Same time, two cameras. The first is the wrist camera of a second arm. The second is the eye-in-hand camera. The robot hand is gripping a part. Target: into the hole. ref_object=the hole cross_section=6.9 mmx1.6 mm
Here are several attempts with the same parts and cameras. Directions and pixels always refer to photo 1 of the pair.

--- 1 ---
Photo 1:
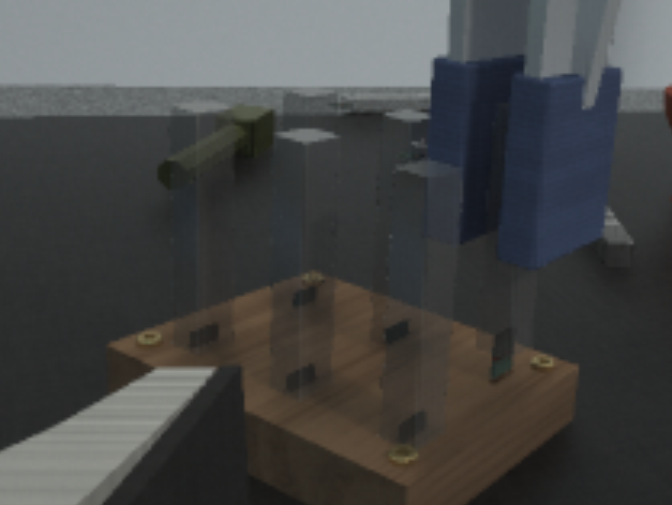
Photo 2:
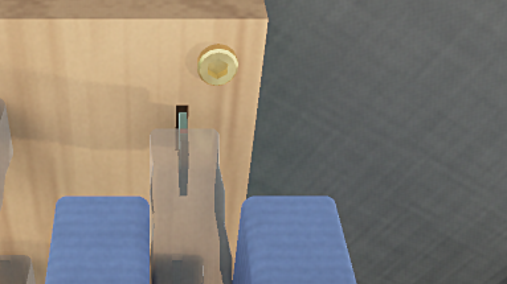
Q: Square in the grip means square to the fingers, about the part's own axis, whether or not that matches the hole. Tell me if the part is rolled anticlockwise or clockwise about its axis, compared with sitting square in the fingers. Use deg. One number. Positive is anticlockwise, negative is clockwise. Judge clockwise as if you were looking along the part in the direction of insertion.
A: 0

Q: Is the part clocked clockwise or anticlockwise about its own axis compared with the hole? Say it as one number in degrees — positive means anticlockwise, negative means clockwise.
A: 0

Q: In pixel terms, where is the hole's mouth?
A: (500, 377)

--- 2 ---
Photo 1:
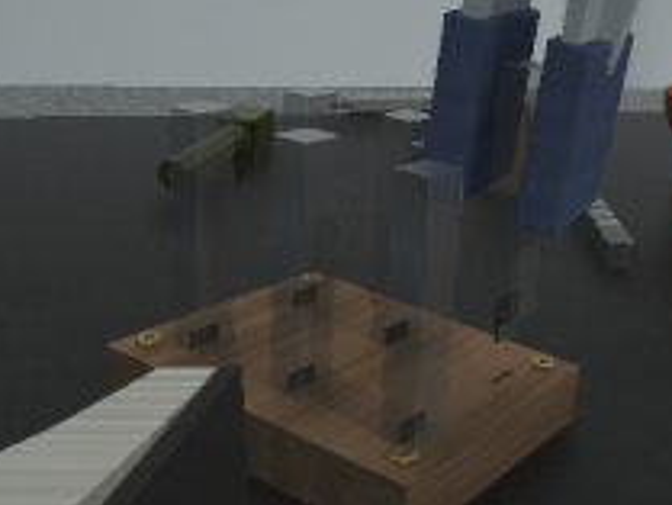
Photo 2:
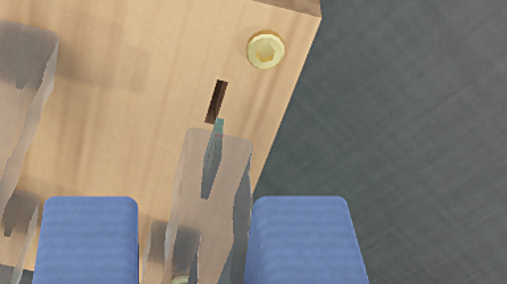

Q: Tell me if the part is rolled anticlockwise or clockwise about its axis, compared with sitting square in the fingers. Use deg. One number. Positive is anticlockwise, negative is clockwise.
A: -12

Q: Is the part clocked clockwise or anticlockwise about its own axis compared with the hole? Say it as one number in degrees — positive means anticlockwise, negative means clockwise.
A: 0

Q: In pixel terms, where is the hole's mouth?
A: (500, 377)

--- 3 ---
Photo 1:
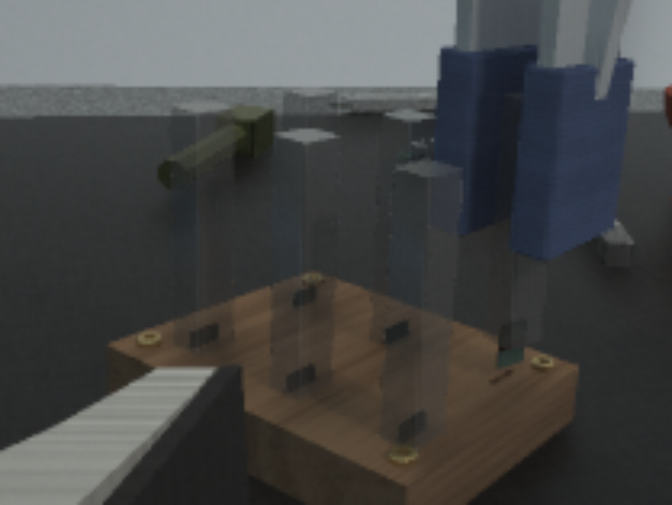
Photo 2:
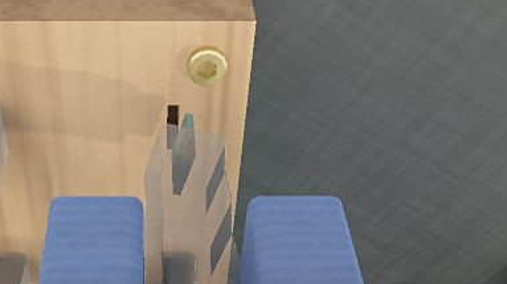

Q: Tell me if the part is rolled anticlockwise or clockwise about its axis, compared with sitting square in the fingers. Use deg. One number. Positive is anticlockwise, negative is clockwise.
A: -16

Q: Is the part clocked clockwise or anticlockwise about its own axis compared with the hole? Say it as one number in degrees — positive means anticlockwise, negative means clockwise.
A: -16

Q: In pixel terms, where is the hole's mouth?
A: (500, 377)

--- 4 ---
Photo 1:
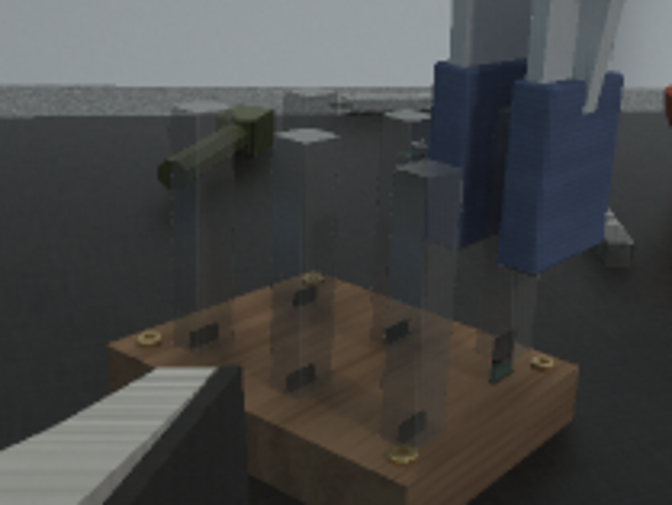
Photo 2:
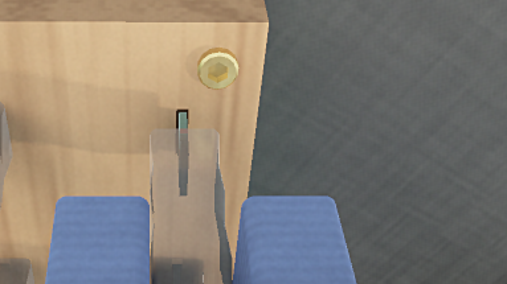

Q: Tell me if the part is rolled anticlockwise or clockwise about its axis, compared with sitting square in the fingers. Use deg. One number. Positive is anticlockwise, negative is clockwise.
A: 0

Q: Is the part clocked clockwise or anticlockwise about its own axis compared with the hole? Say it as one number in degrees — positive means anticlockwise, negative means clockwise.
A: 0

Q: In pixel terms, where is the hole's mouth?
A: (500, 377)
